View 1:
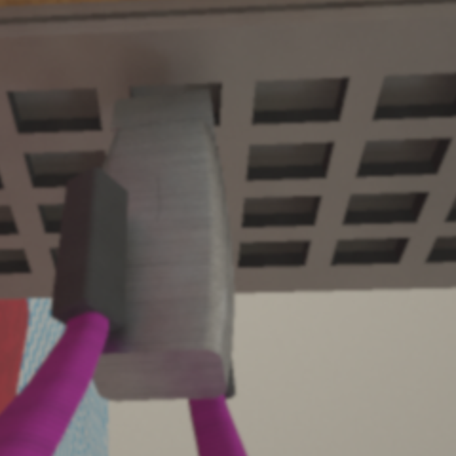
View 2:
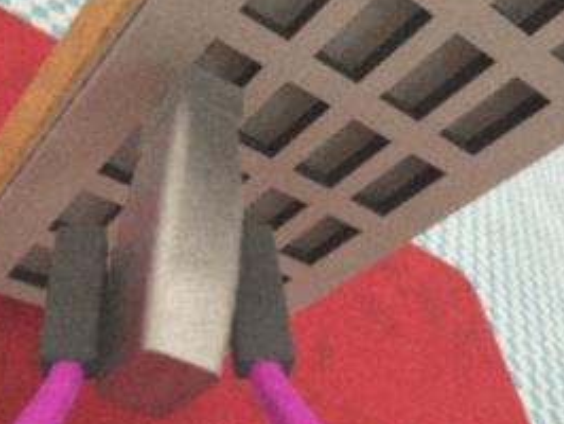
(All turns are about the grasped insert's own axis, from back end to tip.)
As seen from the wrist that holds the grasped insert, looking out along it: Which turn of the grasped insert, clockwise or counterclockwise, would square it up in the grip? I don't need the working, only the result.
counterclockwise
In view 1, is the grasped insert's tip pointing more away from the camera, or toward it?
away
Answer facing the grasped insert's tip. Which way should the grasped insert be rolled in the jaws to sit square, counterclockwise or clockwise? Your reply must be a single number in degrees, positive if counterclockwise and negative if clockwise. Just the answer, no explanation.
-27.7
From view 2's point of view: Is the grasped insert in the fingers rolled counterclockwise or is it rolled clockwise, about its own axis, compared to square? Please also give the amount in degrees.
27.7° clockwise
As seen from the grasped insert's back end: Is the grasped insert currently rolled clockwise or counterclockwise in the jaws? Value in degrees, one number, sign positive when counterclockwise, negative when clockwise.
-27.7
